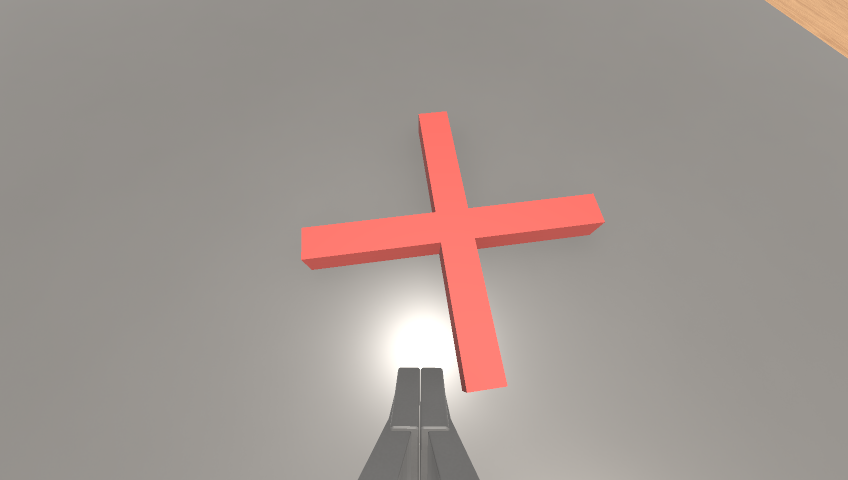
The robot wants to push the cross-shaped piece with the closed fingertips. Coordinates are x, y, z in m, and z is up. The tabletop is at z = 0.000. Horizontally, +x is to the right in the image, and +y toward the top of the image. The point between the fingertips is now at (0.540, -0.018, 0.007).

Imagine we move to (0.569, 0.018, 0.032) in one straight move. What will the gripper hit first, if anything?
The cross-shaped piece

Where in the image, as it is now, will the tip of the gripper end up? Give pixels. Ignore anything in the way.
(489, 295)

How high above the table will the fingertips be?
0.032 m

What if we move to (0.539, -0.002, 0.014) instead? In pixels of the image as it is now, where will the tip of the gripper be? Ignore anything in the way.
(418, 349)
